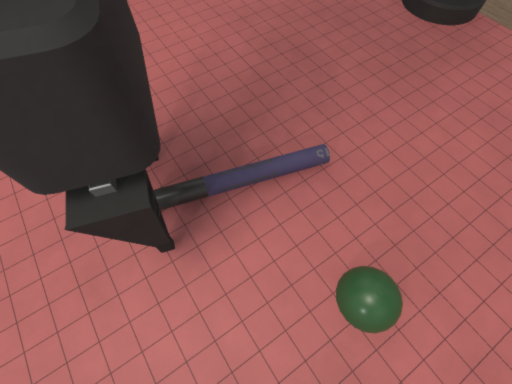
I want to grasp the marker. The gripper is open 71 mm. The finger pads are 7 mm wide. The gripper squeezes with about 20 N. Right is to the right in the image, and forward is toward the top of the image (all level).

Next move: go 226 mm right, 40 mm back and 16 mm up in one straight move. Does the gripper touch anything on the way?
Yes.
